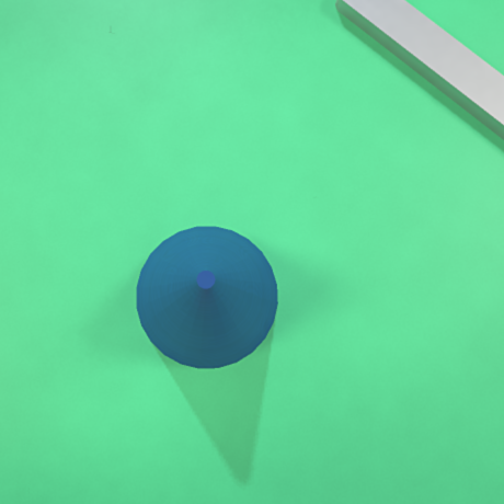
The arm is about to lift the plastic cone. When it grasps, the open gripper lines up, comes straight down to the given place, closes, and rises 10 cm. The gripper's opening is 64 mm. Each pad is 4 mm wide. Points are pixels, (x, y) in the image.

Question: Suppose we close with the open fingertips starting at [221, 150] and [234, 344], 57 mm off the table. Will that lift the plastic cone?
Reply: No.
